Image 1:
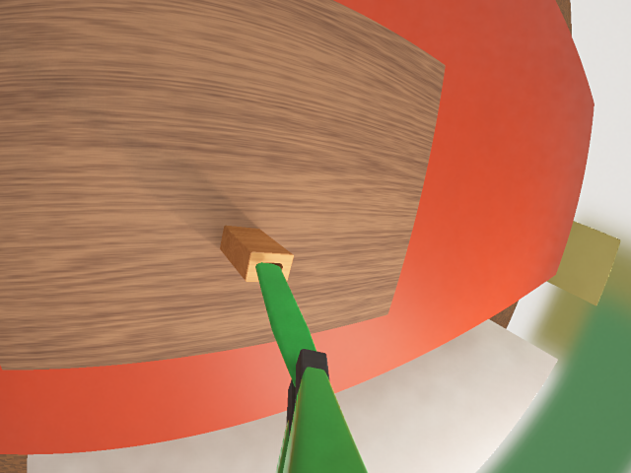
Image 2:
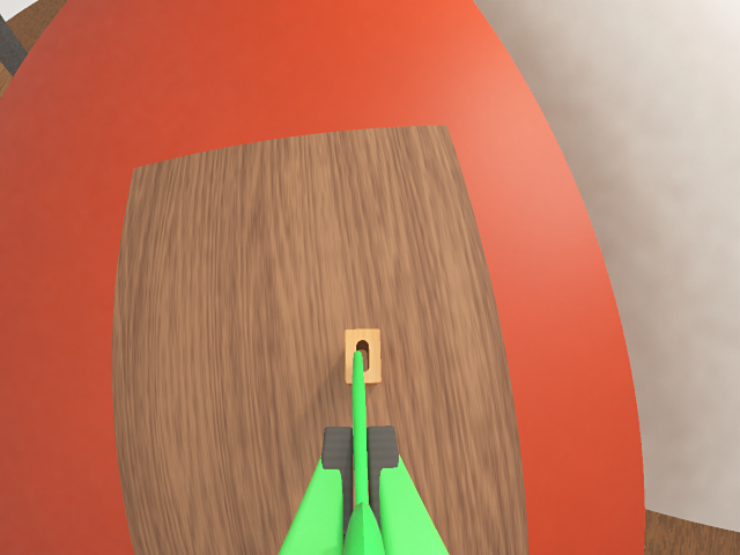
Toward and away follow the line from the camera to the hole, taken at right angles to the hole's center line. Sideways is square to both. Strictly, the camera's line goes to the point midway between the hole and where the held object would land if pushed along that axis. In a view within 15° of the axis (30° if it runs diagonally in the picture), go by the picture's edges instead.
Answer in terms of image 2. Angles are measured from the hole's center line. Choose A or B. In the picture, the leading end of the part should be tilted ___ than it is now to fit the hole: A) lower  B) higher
A

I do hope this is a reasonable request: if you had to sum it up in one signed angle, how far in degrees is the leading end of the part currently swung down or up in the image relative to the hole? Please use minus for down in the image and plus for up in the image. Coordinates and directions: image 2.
+18°

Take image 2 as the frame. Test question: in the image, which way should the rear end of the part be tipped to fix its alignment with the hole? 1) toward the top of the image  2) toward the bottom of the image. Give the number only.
1

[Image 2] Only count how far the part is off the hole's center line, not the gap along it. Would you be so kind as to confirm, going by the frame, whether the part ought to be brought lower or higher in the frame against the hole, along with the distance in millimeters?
Higher, 3.6 mm

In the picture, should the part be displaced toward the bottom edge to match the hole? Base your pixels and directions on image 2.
No

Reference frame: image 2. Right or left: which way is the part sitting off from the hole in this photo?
left
